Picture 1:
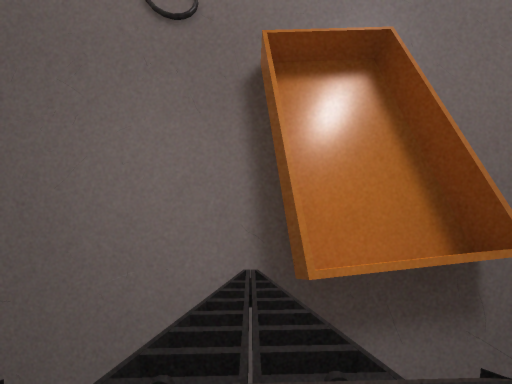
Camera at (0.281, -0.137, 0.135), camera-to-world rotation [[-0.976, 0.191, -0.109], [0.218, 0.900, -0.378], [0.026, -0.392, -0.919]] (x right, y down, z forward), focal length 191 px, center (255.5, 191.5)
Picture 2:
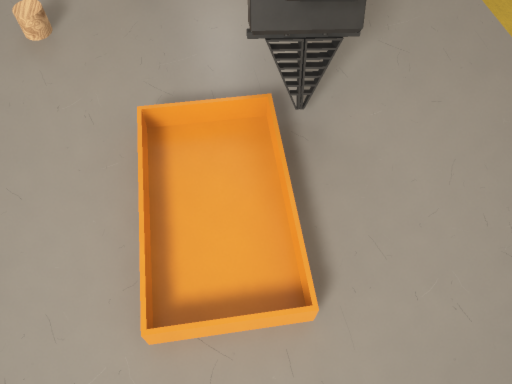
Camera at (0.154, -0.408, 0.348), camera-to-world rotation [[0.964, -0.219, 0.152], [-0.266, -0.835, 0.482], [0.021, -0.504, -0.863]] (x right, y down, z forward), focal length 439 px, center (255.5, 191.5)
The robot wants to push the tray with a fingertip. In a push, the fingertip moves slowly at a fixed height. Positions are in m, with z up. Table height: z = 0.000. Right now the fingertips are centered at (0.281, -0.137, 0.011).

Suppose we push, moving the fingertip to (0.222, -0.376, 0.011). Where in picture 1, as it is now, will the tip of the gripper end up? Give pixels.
(257, 30)

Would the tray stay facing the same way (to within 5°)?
Yes

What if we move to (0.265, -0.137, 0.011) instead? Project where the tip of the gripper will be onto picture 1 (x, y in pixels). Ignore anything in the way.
(276, 268)

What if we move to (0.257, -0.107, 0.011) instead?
(303, 321)

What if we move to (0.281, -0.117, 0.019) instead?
(258, 314)
